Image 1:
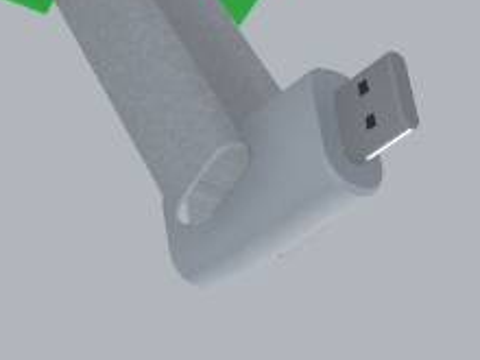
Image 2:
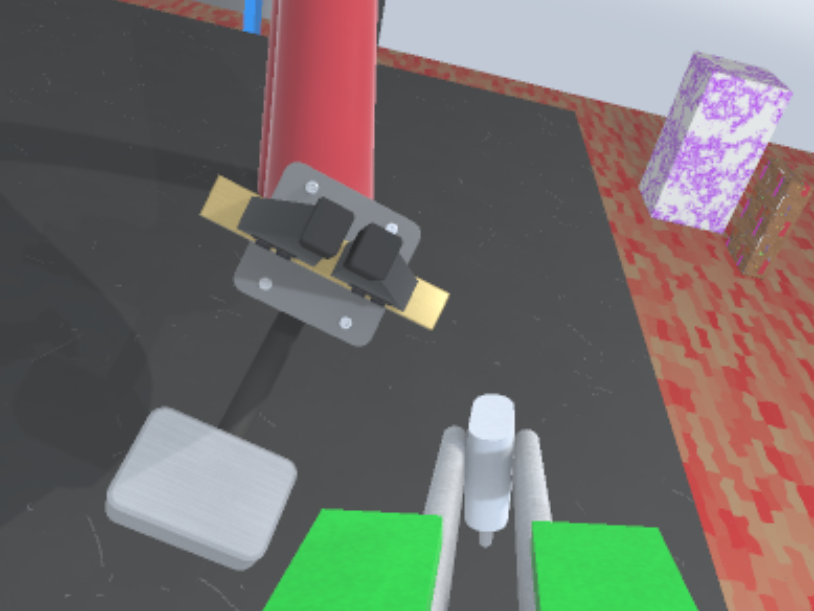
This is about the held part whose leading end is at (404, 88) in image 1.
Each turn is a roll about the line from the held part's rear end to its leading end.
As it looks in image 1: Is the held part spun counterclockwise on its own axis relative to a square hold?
yes
